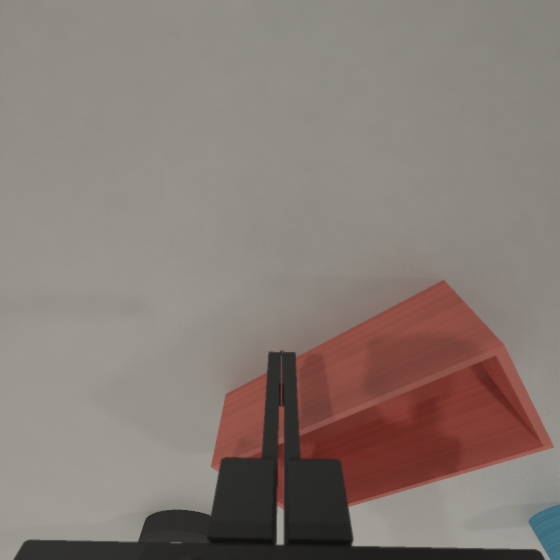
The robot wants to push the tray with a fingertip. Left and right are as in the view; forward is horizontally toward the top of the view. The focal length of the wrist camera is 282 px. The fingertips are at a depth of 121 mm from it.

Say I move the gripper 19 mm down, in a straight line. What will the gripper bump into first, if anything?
Nothing

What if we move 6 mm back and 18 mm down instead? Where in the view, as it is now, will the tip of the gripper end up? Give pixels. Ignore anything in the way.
(282, 342)

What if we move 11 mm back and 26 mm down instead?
(282, 339)

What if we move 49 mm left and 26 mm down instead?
(186, 322)
